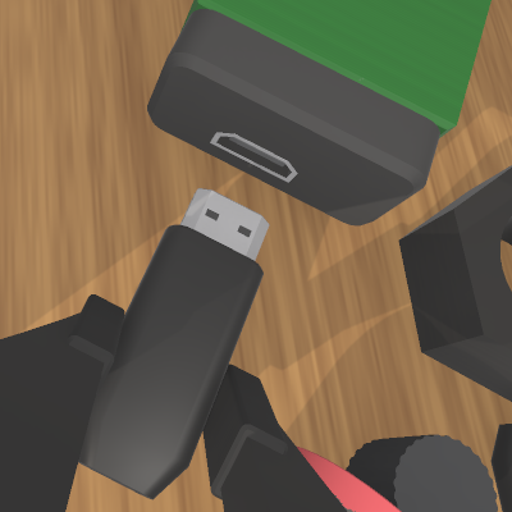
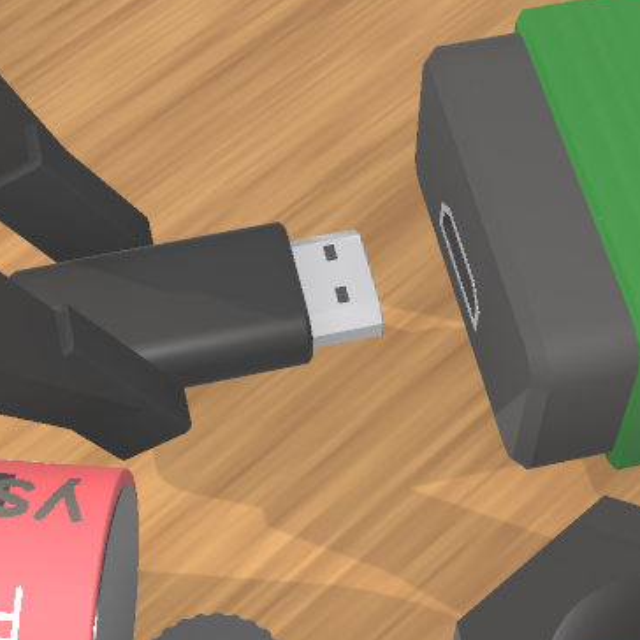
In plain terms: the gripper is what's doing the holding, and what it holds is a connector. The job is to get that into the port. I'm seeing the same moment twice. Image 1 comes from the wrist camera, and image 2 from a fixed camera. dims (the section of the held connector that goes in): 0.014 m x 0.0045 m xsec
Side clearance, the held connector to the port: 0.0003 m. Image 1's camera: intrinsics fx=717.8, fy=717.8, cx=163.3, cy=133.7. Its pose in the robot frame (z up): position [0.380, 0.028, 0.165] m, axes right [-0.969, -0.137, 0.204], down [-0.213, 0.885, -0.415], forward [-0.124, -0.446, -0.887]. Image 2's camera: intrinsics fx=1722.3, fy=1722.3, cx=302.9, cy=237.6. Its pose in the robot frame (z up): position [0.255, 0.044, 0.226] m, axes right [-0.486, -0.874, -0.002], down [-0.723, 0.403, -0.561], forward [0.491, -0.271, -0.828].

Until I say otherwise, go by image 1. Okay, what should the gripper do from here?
It's lined up and straight, so push it straight in.
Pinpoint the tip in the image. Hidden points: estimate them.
[233, 206]
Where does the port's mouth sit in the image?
[255, 155]
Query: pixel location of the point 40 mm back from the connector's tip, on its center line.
[137, 428]
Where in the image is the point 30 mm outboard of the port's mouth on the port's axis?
[191, 301]
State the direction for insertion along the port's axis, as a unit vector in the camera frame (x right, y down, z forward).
[0.41, -0.79, 0.46]
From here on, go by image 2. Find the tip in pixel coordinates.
[370, 277]
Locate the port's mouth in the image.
[459, 260]
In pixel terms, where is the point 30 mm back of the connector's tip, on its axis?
[126, 324]
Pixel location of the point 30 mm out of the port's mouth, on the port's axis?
[218, 306]
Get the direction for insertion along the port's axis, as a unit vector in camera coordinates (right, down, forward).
[0.98, -0.18, 0.12]
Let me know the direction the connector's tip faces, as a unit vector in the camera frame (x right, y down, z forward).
[0.98, -0.19, 0.12]
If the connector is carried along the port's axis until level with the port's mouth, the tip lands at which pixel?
[459, 259]
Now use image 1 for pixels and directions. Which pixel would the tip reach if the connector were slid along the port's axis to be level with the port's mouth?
[255, 154]
